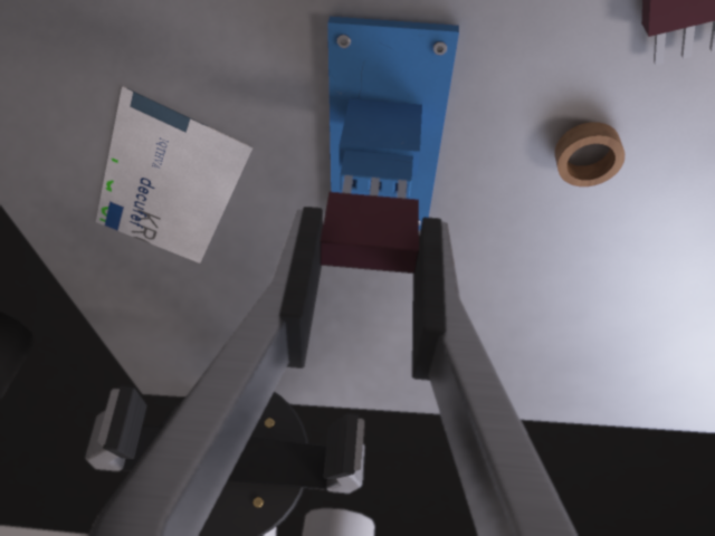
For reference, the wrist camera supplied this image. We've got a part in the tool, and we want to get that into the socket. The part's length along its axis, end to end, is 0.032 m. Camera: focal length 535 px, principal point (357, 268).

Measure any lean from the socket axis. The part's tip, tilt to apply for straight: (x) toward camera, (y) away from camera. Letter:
x
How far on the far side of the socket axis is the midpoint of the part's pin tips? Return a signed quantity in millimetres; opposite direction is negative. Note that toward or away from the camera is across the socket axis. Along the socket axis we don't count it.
-8.9
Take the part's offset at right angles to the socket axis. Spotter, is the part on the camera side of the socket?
Yes
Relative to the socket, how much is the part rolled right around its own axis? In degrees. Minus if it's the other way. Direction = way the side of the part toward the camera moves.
1
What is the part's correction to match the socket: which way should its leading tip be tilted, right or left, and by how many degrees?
Right, 2 degrees
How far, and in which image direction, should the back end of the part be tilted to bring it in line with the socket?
2° to the left
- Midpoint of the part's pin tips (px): (375, 181)
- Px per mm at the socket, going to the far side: 2.4
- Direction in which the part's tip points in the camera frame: [0.08, -0.73, 0.68]
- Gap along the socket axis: 8.4 mm
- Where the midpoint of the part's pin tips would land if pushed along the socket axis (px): (377, 163)
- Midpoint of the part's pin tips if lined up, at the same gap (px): (372, 203)
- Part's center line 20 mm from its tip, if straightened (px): (368, 227)
